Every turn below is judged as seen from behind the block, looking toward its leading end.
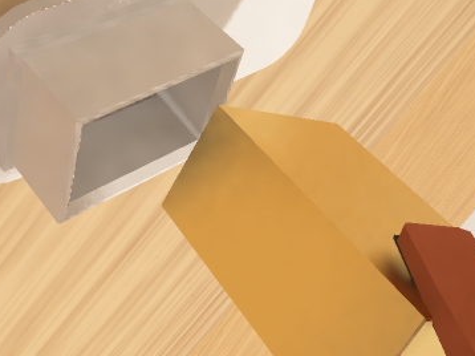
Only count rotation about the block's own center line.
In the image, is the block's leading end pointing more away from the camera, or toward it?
Away
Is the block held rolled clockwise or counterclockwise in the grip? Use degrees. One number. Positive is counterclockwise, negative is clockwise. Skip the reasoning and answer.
-19
